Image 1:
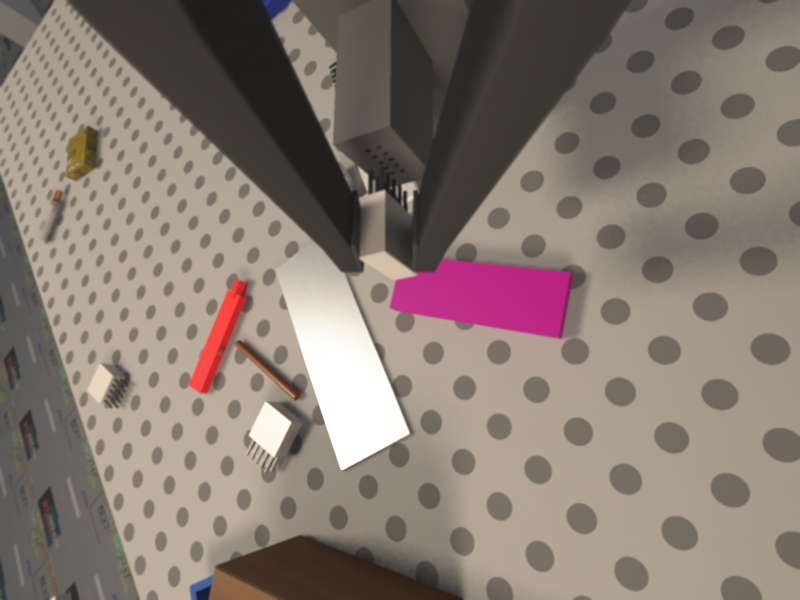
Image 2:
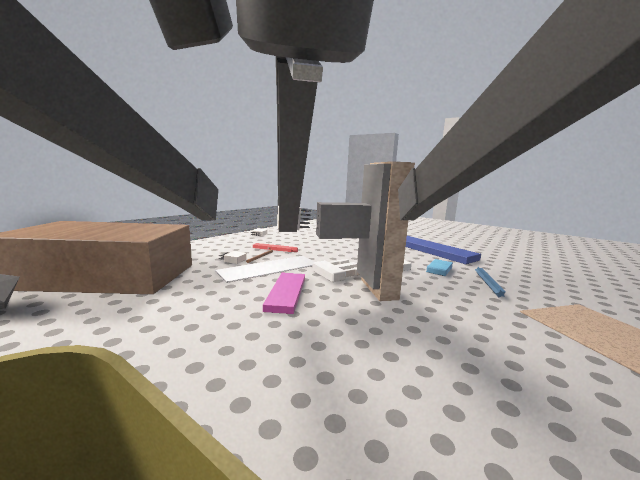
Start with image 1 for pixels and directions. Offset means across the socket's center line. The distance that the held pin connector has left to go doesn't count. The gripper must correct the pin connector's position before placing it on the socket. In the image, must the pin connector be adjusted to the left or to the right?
To the left
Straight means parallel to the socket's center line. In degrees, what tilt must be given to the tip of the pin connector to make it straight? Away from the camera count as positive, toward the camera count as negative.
-4°
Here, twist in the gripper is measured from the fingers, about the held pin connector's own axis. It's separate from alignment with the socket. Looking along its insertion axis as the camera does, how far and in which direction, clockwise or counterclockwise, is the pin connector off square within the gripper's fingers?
It's 27° counterclockwise off square in the fingers.
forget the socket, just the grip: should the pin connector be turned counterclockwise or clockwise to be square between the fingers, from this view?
clockwise
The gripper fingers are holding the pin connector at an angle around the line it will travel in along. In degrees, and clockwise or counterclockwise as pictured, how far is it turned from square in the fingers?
27 degrees, counterclockwise
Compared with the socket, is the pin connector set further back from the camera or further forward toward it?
Further forward
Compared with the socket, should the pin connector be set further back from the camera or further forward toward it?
Further back
